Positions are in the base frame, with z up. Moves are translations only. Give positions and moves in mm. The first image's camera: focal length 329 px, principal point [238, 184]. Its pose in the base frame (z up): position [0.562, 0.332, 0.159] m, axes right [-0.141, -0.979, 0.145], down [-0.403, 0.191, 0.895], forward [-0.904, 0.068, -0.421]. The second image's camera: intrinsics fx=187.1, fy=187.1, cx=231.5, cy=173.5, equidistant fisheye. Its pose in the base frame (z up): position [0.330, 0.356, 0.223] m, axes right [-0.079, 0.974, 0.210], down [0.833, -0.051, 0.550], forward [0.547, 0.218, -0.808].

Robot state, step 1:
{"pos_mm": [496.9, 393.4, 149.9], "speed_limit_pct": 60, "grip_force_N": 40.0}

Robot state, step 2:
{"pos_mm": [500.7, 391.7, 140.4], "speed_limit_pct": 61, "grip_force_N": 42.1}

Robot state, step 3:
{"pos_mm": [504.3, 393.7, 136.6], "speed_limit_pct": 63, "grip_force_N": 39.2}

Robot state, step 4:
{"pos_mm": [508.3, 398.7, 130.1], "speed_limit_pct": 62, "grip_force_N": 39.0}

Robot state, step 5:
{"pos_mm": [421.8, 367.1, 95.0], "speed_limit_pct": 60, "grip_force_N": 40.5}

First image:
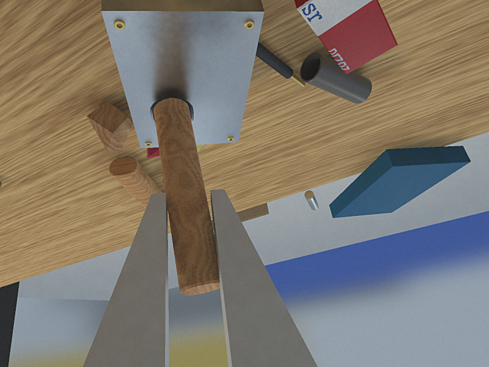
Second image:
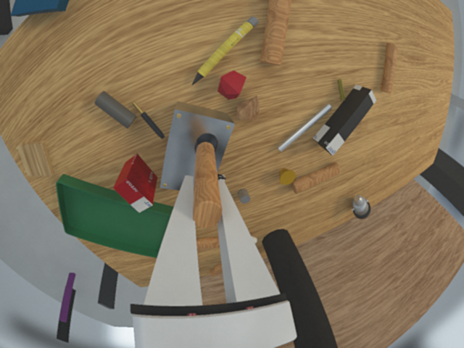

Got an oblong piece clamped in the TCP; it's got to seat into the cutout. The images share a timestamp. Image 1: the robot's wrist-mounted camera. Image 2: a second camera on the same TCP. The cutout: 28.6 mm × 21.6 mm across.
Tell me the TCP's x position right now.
421.8 mm
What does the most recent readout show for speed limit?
60%
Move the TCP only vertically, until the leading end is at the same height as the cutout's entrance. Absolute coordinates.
[421.8, 367.1, 91.8]
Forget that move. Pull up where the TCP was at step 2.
[500.7, 391.7, 140.4]
